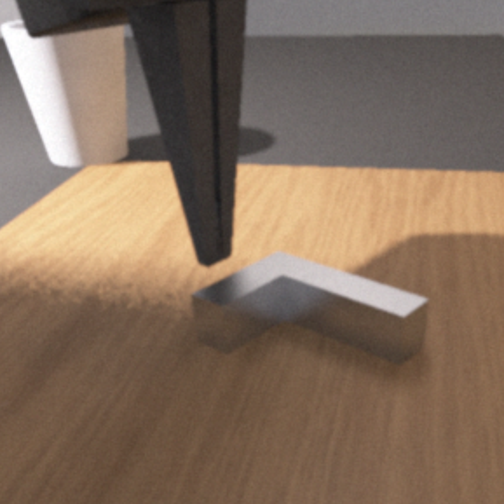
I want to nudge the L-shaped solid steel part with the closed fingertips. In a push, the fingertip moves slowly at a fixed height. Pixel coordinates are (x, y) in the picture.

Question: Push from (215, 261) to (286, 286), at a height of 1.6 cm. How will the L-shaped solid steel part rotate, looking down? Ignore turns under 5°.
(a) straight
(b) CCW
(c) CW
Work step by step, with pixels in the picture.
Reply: In the picture, it goes mostly right.
The center of mass is at (306, 305). Projected to the push's height, it's at (305, 293).
The push's line passes through the center of mass.
Pushing right, through the center of mass, slides it with almost no turn.
Answer: a
